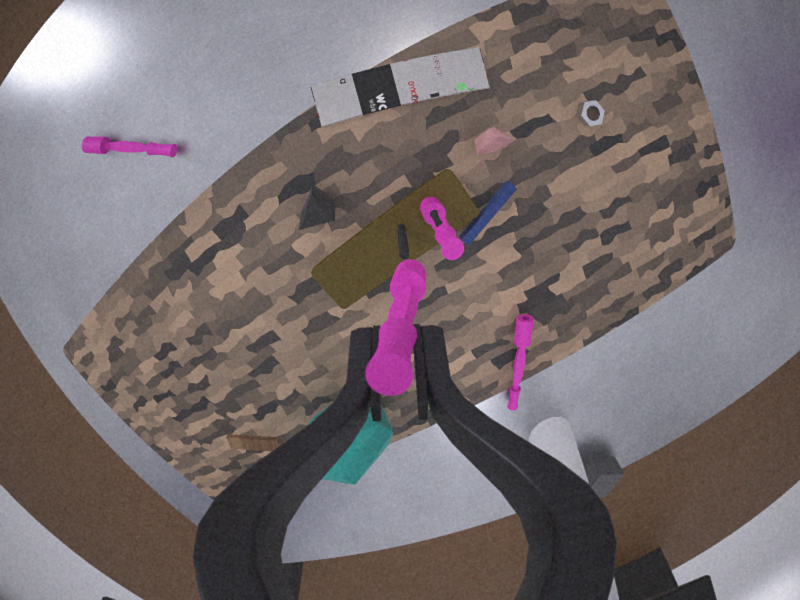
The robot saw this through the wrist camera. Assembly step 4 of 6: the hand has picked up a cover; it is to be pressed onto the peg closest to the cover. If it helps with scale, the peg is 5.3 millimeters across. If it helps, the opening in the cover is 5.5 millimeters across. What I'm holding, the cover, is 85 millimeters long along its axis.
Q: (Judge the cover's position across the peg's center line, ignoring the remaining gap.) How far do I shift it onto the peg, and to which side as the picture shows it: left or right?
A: 2 mm to the left

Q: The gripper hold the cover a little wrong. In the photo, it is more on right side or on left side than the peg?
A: Right side

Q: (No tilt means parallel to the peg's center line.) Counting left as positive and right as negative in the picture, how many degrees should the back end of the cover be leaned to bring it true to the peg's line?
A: -4.6°

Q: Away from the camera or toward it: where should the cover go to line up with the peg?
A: Away from it

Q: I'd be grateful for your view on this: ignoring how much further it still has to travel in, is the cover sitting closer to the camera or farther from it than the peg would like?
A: closer

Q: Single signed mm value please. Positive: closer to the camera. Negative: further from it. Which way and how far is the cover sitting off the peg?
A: 1

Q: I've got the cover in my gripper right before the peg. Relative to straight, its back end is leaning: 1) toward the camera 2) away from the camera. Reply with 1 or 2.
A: 1
